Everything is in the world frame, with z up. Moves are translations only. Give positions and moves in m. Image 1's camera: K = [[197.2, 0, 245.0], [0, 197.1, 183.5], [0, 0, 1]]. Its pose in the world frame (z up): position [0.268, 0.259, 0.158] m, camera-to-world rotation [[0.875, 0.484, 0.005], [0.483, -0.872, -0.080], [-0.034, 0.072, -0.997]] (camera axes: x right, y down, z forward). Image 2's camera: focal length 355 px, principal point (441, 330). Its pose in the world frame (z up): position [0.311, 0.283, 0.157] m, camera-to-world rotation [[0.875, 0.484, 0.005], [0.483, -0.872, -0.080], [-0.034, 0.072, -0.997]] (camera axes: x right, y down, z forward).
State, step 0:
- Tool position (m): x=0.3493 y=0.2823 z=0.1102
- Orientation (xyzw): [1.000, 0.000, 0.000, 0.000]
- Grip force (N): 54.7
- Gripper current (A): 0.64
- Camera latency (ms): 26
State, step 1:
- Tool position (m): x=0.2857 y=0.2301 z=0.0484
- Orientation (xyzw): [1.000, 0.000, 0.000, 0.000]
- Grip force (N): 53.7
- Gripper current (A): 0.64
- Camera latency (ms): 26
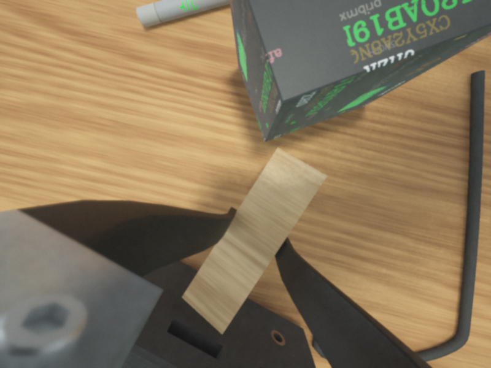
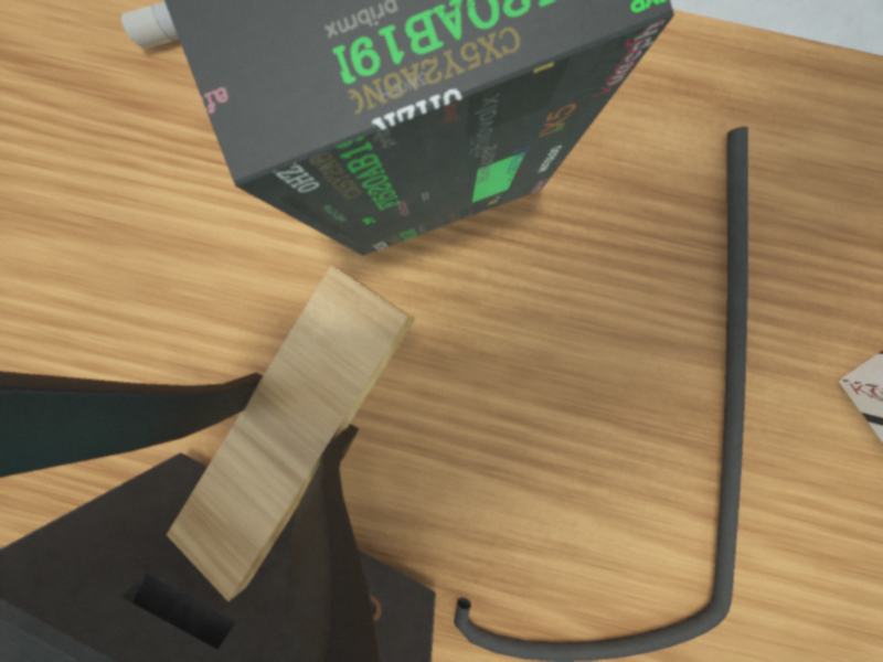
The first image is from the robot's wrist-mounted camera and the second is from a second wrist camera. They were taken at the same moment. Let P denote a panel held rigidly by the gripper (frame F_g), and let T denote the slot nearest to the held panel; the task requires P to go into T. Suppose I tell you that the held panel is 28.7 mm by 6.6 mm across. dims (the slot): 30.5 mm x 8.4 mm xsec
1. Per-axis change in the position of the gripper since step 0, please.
x=-0.0636 y=-0.0522 z=-0.0618
